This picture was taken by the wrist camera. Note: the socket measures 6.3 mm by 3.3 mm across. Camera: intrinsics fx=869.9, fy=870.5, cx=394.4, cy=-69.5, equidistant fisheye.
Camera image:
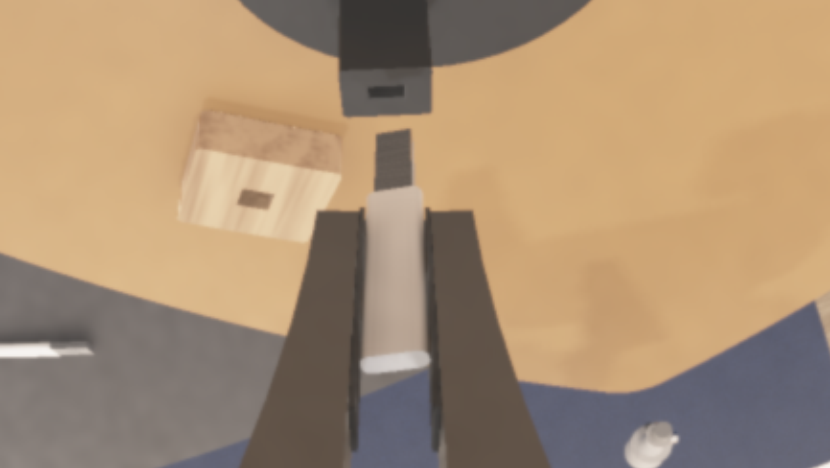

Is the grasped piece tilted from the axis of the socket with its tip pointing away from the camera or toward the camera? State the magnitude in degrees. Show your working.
If it were straight, the grasped piece would be seen about 54° from end-on
It's seen about 32° from end-on
Its tail end leans 54 - 32 = 22° toward the camera, so its tip points away from the camera
Final answer: Away, 22 deg

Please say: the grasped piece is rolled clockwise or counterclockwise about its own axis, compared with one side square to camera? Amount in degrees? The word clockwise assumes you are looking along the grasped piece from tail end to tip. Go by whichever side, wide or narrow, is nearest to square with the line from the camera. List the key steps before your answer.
Across its tip, its midline runs from [377, 140] to [412, 134]
Square to the camera, that would run from [377, 137] to [412, 137]
So it's rolled about 11° counterclockwise
Final answer: Counterclockwise, 11 deg

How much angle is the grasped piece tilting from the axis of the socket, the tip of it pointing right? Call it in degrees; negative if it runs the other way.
1

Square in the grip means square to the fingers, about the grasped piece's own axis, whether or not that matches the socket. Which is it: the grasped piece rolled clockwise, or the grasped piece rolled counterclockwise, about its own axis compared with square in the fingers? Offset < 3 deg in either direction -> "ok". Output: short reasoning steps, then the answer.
Across its tip, its midline runs from [377, 140] to [412, 134]
Square in the fingers, that would run from [377, 137] to [412, 137]
So it's rolled about 11° counterclockwise
Final answer: Counterclockwise

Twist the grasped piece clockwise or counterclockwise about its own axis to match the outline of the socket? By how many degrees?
Clockwise, 9 deg

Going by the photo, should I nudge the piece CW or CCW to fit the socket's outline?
Nudge it 9° CW.

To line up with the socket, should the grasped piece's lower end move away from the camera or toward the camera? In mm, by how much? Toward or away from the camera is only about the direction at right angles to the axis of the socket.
Away, 0.7 mm

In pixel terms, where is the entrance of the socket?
[386, 93]

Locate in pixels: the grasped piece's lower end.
[394, 137]

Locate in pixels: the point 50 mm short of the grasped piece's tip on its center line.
[394, 356]

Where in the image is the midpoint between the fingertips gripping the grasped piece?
[394, 228]

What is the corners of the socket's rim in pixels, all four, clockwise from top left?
[368, 88], [404, 86], [404, 98], [368, 99]

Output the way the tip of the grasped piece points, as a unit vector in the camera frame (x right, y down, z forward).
[0.00, -0.32, 0.95]

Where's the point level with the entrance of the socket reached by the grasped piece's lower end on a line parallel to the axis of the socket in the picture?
[392, 90]
